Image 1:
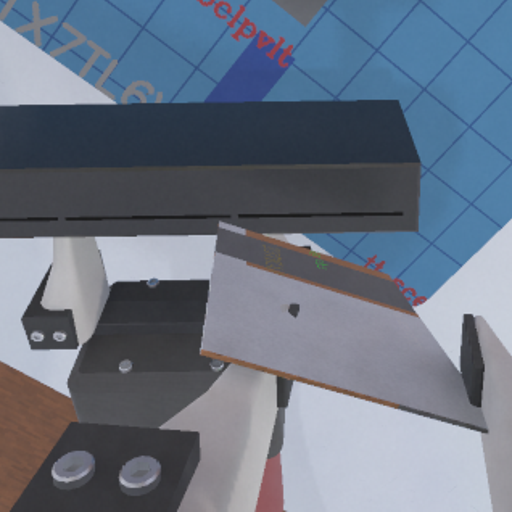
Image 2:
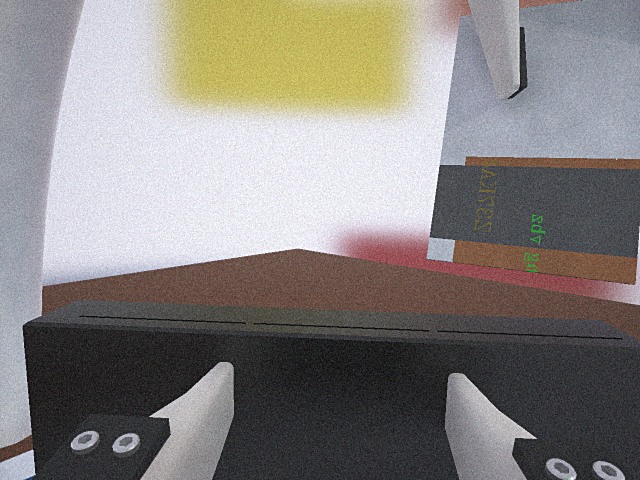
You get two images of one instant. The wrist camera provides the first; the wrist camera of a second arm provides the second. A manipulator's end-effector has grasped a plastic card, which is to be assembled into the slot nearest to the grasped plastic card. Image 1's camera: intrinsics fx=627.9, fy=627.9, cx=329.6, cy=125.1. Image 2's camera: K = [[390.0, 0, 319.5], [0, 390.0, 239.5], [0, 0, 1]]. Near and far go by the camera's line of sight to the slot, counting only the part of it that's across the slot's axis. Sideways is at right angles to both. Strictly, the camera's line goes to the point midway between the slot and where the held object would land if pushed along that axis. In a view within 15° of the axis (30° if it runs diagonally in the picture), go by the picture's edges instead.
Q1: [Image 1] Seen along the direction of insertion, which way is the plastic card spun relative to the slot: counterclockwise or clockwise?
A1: It's spun clockwise.
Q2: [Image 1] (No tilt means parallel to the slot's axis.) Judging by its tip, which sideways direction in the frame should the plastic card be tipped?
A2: Right
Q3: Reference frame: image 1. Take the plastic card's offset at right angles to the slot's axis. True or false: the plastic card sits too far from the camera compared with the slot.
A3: True
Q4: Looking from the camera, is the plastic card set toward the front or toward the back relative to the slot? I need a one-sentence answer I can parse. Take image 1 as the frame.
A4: It is set toward the back.
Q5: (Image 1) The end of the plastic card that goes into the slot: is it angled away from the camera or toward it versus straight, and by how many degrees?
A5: Away from the camera, 16°
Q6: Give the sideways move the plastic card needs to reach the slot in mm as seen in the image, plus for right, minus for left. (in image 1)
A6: +4.5 mm
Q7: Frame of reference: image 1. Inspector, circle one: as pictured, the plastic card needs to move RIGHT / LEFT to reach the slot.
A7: Right
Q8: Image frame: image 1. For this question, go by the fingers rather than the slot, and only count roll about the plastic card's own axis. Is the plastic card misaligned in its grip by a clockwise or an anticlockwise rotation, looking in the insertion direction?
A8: Clockwise
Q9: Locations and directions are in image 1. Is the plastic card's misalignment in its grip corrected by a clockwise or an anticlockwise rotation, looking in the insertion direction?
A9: Anticlockwise
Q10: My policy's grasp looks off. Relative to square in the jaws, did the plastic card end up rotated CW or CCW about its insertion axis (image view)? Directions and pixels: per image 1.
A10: CW
